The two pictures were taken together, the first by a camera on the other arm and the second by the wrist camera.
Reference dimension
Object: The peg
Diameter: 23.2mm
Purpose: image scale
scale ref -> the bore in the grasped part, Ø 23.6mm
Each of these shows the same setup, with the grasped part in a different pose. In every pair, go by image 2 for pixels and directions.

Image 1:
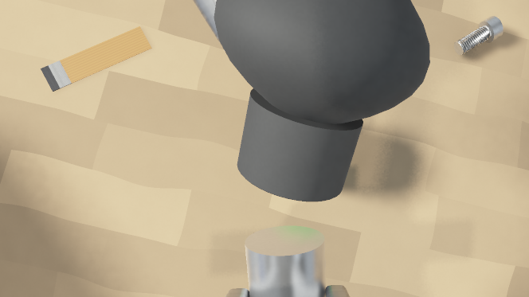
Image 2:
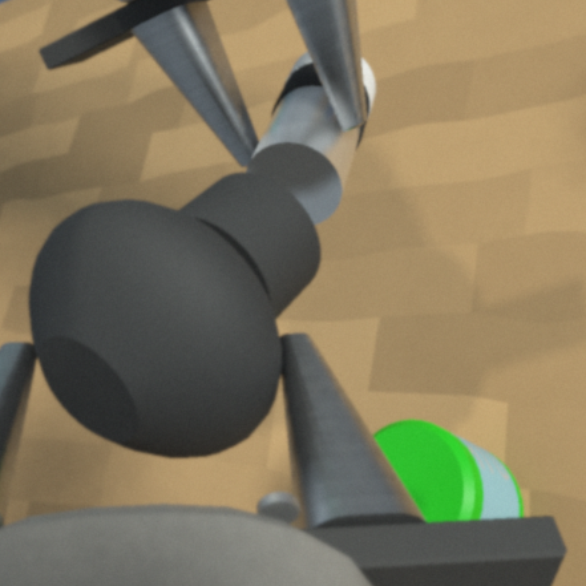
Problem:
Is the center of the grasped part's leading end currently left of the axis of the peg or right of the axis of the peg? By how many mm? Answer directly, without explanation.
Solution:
Left, 2.5 mm
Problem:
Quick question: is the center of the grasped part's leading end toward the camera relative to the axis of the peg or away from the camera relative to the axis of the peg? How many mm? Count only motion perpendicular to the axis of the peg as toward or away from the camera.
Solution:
Away, 1.3 mm
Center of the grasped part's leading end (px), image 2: (261, 234)
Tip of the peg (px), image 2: (292, 186)
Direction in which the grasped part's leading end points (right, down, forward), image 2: [0.52, -0.47, 0.71]

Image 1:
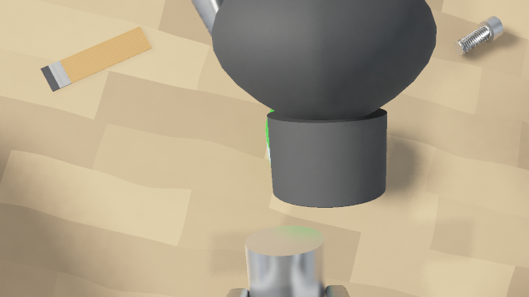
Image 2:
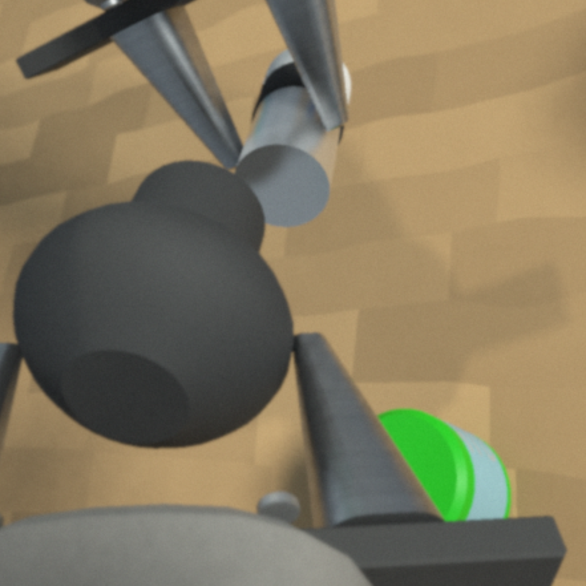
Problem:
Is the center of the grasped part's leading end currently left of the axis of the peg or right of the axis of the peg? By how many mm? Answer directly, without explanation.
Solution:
Left, 15.5 mm
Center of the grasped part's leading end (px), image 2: (199, 218)
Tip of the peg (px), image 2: (281, 187)
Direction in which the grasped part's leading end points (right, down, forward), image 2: [0.14, -0.56, 0.82]

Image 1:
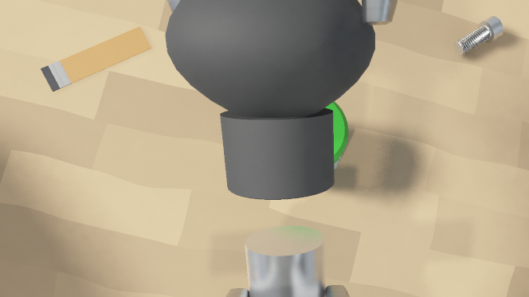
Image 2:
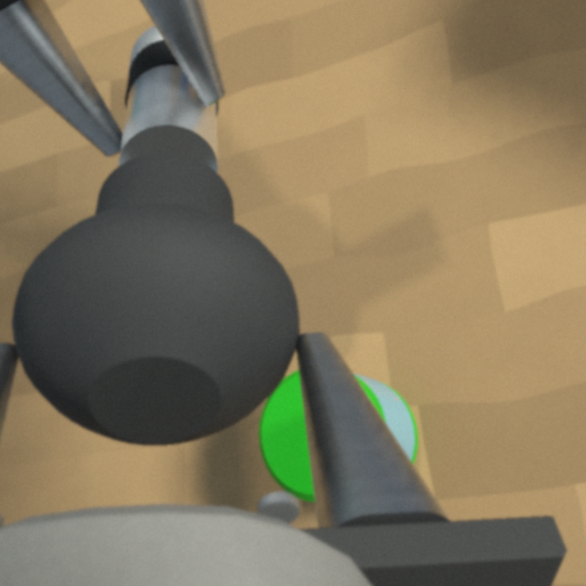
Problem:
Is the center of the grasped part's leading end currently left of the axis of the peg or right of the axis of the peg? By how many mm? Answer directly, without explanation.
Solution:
0.0 mm
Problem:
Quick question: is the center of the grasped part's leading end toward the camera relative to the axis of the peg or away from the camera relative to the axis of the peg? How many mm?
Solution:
Toward, 0.1 mm
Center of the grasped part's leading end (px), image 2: (166, 209)
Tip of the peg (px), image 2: (168, 167)
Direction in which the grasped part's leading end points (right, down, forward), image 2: [-0.08, -0.61, 0.79]

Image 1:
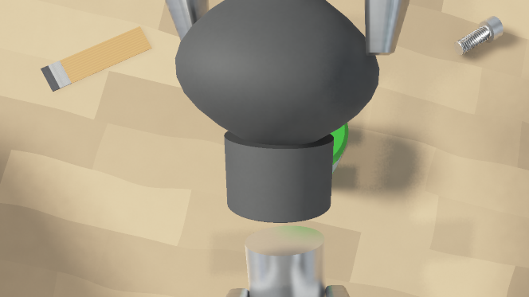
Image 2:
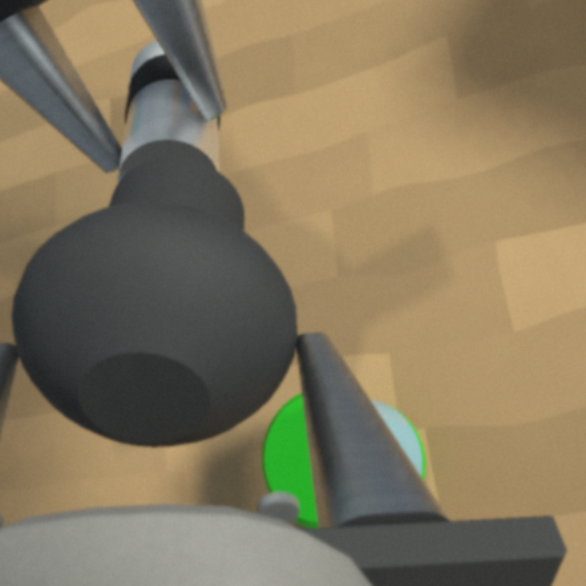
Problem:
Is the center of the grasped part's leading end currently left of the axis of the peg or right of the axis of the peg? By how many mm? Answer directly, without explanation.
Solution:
Right, 2.3 mm
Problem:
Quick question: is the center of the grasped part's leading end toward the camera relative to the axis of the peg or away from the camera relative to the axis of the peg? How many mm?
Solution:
Away, 1.3 mm
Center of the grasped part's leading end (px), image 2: (177, 214)
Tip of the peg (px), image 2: (169, 183)
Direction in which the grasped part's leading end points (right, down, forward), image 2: [0.00, -0.58, 0.82]

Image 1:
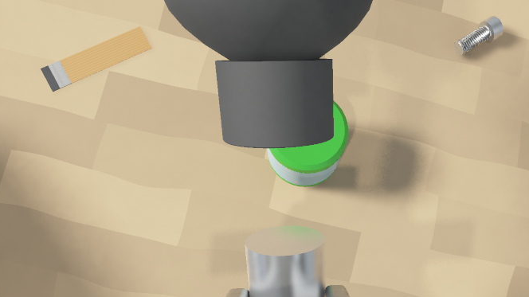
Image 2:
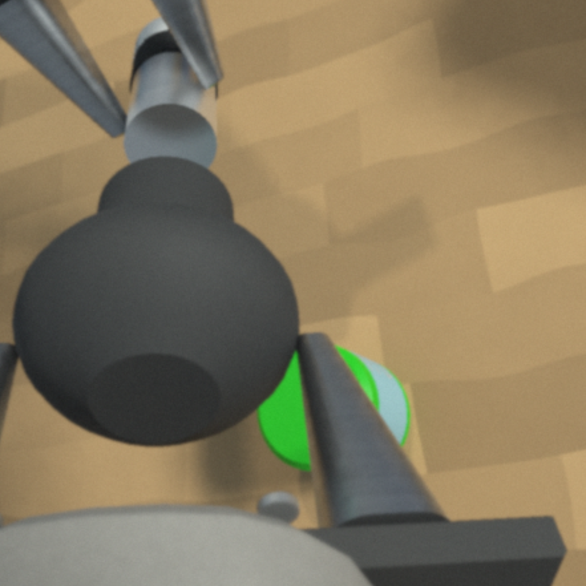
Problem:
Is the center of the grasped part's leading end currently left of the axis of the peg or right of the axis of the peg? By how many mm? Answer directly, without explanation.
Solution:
0.0 mm
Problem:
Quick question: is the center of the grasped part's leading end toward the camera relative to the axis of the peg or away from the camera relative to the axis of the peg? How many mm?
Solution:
0.0 mm
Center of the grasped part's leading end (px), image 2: (166, 213)
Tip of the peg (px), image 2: (170, 145)
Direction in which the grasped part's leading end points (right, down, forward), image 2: [-0.08, -0.59, 0.81]

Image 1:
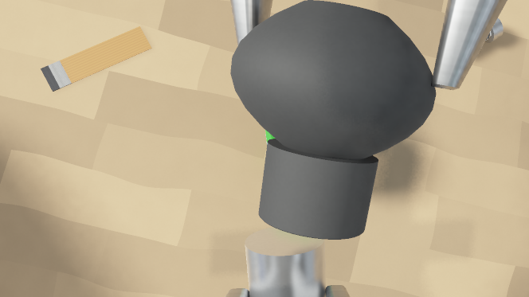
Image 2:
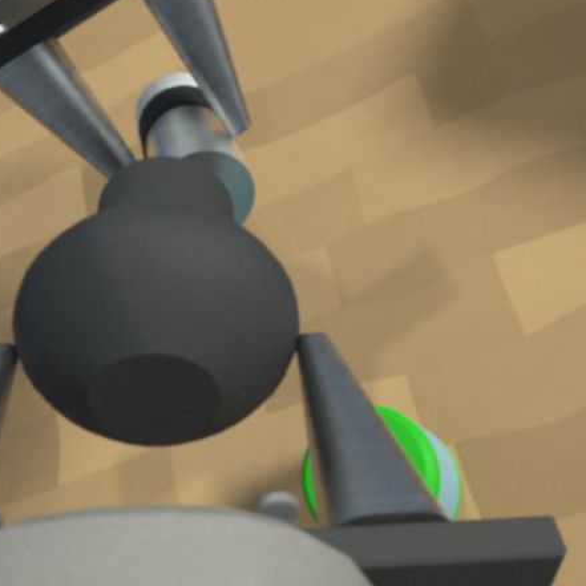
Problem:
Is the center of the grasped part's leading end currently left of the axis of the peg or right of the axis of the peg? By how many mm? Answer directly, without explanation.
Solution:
Left, 9.5 mm
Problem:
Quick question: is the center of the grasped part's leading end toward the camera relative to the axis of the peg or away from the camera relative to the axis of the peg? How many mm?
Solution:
Toward, 2.5 mm
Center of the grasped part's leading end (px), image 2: (166, 213)
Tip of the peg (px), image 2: (206, 196)
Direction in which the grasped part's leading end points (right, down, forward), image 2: [-0.08, -0.59, 0.81]
